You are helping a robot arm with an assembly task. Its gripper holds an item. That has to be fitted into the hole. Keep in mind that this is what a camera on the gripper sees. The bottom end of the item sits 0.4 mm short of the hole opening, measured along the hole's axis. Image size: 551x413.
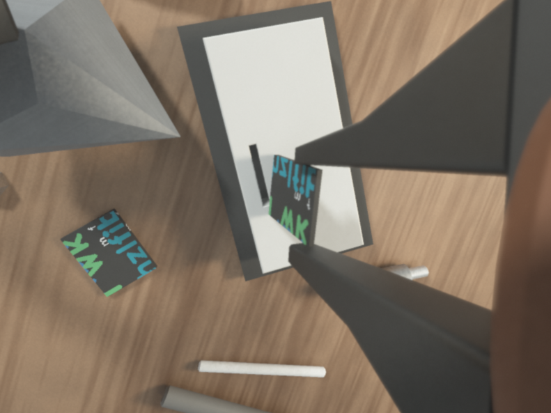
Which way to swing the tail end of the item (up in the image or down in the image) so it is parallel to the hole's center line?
Up
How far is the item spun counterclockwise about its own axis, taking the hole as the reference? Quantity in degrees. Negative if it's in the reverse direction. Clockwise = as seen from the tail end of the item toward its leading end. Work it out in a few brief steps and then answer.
Across its leading end, its midline runs from [270, 214] to [276, 154]
Matched to the hole, that would run from [279, 212] to [267, 155]
So it's rolled about 18° clockwise
So: -18
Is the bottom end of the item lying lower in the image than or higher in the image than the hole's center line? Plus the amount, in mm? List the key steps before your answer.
Leading end at [273, 184], hole at [259, 175]
Gap along the axis ≈ 0.4 mm
Pushed straight in, it lands at [273, 184]
Its miss has a component of 9.0 px down in the image
Scale that way ≈ 2.5 px/mm
Offset = 9.0 / 2.5 = 3.6 mm
So: Lower, 3.6 mm
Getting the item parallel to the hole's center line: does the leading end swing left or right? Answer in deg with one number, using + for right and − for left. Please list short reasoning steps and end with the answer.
Leading end at [273, 184]
30 mm back along its center line: [312, 207]
If it were straight, that would be at [282, 207]
The difference has a component of 30.4 px right
At about 3.29 px/mm, that's 30.4 / 3.29 = 9.2 mm
Its tail end leans asin(9.2 / 30) = 18° that way, so its leading end points left
So: +18
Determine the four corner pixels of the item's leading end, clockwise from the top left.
[273, 154], [278, 154], [273, 214], [268, 214]
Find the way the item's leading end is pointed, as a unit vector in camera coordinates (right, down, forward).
[-0.47, -0.17, 0.87]
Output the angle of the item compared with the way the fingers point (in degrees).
10°
